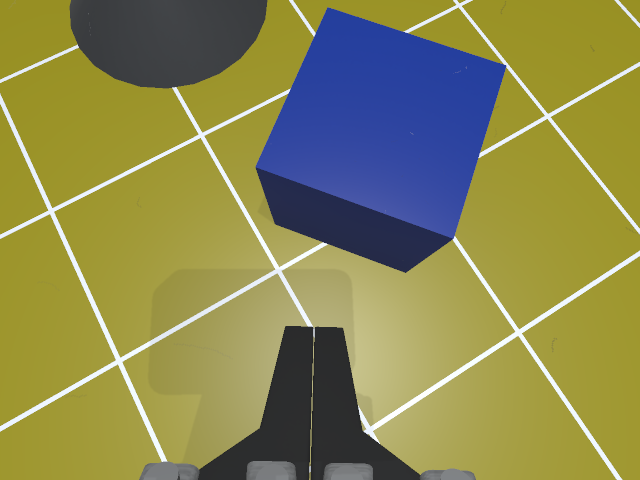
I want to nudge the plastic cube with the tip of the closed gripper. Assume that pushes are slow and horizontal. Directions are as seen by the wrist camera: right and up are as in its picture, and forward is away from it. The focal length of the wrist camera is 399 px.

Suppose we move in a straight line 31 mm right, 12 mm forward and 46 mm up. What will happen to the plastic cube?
It slides, and turns counterclockwise by about 35° (seen from above).

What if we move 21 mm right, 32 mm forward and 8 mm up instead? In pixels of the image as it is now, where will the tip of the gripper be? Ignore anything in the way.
(382, 299)

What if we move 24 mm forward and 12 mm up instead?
(314, 289)

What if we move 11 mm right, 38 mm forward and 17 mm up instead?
(348, 269)

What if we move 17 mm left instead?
(241, 353)

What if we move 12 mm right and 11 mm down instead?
(363, 402)
